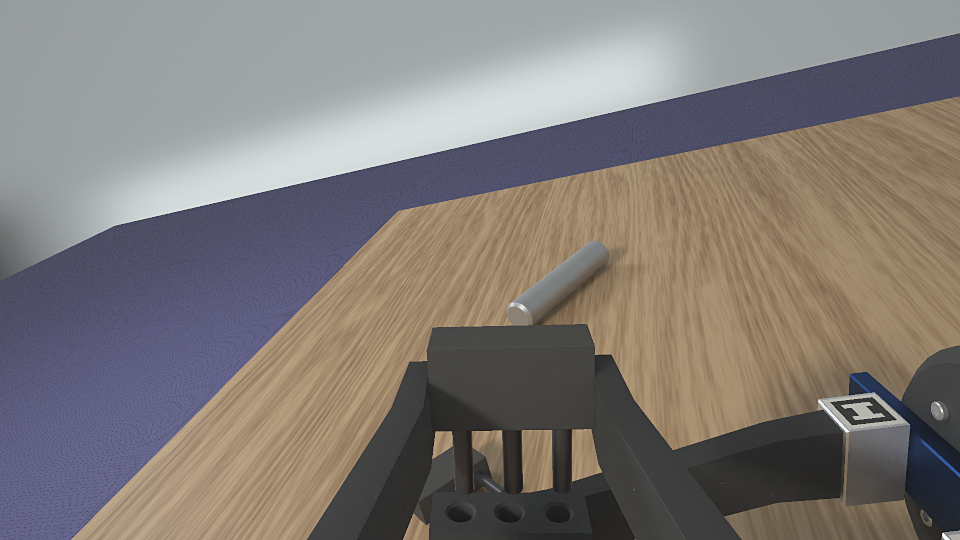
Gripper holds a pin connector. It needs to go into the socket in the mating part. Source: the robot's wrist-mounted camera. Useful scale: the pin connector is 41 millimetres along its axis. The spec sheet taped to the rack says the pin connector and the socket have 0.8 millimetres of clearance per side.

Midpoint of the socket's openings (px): [509, 511]
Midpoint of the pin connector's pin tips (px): [513, 488]
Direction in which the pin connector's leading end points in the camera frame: [0.03, 0.96, 0.29]
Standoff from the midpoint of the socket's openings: 5 mm
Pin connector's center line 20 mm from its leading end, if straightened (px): [515, 418]
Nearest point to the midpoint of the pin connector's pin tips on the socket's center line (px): [509, 493]
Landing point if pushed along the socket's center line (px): [512, 506]
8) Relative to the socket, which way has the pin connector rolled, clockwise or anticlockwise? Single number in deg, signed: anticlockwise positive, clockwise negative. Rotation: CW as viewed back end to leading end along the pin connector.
-1
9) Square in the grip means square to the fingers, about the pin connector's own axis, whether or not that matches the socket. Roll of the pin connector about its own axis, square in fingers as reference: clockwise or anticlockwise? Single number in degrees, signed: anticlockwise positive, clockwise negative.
0
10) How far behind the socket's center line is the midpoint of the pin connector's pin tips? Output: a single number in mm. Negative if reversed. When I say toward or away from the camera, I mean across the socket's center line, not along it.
+2
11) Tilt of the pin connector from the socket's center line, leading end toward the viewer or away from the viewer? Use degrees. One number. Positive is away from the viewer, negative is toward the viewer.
-3
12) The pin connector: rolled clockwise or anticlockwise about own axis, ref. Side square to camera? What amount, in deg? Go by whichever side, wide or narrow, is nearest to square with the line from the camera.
0°
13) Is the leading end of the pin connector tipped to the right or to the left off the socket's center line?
Right
